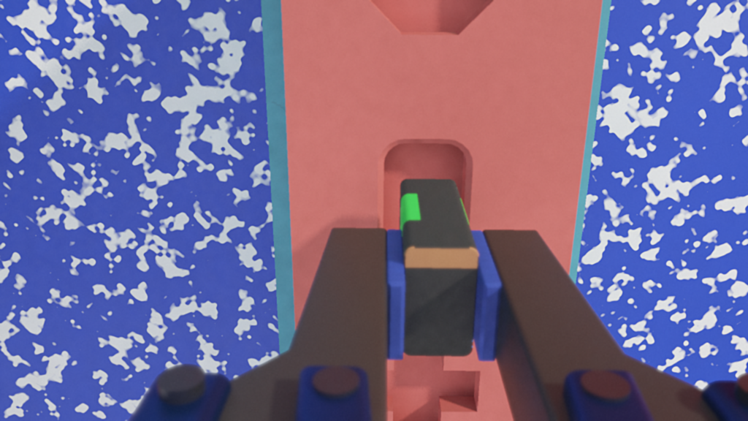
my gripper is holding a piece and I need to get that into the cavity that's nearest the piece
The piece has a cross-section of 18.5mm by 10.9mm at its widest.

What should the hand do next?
It's lined up and straight, so slide it straight in.
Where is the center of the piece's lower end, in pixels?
x=426, y=223
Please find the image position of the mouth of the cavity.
x=424, y=202
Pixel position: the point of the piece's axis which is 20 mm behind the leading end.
x=433, y=266
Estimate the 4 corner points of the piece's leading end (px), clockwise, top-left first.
x=400, y=178, x=456, y=178, x=452, y=265, x=398, y=265
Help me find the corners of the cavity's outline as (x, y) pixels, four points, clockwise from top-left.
x=384, y=144, x=468, y=145, x=461, y=256, x=382, y=255
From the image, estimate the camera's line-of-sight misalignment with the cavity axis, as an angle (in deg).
20.0
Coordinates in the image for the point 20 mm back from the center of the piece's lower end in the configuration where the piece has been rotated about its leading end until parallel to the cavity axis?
x=434, y=266
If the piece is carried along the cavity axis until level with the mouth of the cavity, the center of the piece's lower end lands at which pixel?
x=424, y=209
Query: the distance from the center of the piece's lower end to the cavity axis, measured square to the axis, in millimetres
1.6
